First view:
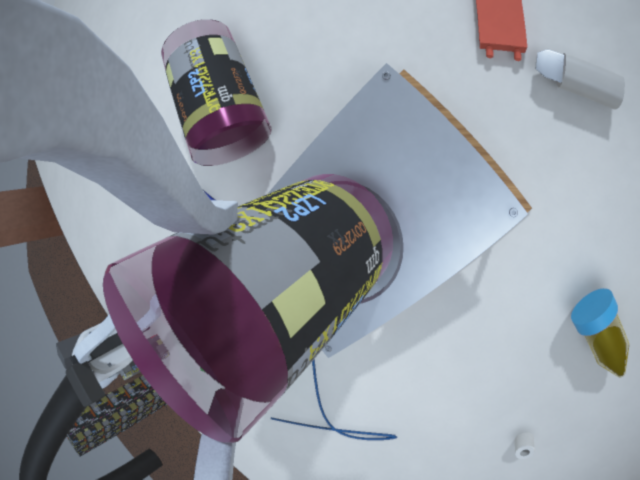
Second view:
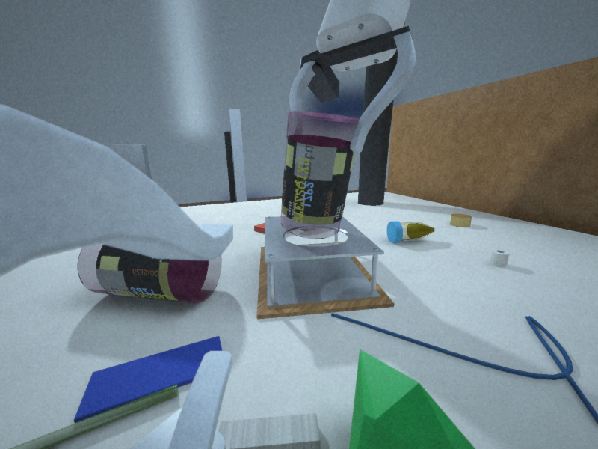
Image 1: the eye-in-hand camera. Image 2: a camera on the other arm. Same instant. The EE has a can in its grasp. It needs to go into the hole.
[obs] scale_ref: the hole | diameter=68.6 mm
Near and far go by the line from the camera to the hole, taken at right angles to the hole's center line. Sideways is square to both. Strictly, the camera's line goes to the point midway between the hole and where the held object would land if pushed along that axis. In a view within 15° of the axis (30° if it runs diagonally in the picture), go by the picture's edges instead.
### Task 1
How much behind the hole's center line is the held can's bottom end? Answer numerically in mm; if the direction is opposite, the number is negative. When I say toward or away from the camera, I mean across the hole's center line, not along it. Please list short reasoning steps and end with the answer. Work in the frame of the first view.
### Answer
The first view: leading end at [335, 233], hole at [340, 245]
The second view: leading end at [310, 224], hole at [315, 234]
Let g be the gap along the axis, d the offset away from the first view's camera, and s the offset downward in the first view
s ≈ -6.8 mm
In the first view it looks -0.3 mm out along the axis: 0.43 g + 0.9 d + 0.04 s = -0.3
In the second view it looks 10.9 mm out along the axis: 0.95 g - 0.31 d - 0.03 s = 10.9
Solving: g = 9.7 mm, d = -4.7 mm
So: -4.7
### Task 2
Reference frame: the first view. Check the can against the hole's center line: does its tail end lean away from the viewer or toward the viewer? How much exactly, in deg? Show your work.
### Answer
Leading end at [335, 233]
50 mm back along its center line: [278, 276]
If it were straight, that would be at [284, 254]
The difference has a component of 16.3 px away from the viewer
At about 1.97 px/mm, that's 16.3 / 1.97 = 8.3 mm
Its tail end leans asin(8.3 / 50) = 10° that way, so its leading end points toward the viewer
So: 10° away
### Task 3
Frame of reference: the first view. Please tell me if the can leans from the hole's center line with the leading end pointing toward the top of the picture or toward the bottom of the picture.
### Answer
up
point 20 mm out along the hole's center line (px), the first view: [325, 252]
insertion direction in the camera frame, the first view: [0.46, -0.16, 0.87]
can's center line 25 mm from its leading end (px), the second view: [312, 203]
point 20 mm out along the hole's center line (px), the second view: [315, 216]
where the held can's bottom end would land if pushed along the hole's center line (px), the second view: [310, 233]
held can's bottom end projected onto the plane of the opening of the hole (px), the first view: [342, 230]
